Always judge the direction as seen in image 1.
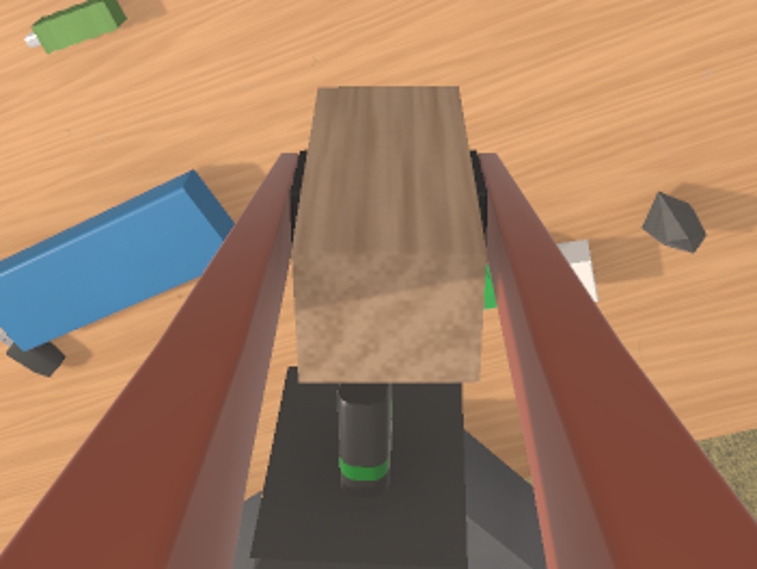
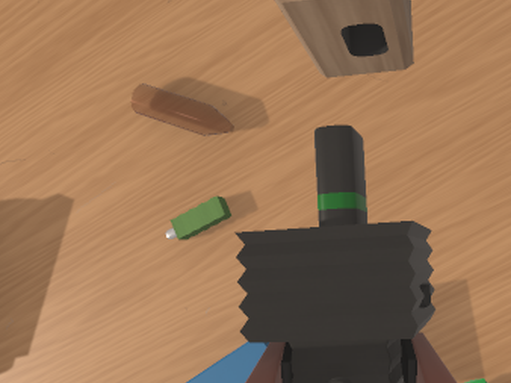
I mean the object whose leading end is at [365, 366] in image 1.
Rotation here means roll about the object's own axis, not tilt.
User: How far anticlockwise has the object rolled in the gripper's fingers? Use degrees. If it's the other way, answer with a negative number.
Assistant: -13
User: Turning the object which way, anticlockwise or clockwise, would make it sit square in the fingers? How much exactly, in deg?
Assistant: anticlockwise, 13°
